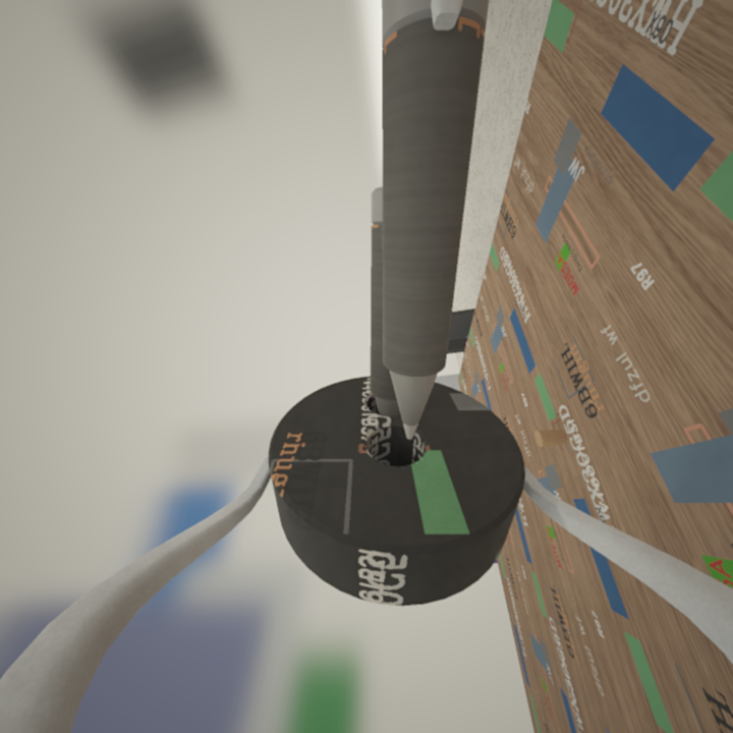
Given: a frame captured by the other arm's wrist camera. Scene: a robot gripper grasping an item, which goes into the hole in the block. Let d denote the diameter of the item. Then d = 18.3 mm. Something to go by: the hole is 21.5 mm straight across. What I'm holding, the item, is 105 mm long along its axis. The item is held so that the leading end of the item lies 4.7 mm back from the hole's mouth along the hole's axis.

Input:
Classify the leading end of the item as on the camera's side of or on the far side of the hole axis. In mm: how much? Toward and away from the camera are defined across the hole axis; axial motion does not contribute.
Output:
Camera's side, 2 mm
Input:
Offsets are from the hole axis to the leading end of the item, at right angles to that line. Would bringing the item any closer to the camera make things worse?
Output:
Yes
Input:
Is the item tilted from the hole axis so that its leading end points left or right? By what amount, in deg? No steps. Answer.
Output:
Right, 1 degree
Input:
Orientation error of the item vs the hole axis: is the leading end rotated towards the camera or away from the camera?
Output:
Away
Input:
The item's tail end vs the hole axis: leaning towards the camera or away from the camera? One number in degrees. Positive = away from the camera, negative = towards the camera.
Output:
-3
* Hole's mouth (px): [395, 441]
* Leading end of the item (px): [409, 437]
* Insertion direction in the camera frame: [0.00, 0.90, 0.43]
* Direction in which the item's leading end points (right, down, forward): [0.03, 0.88, 0.47]
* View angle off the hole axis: 49 degrees
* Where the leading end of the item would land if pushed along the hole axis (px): [408, 448]
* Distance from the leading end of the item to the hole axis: 5 mm
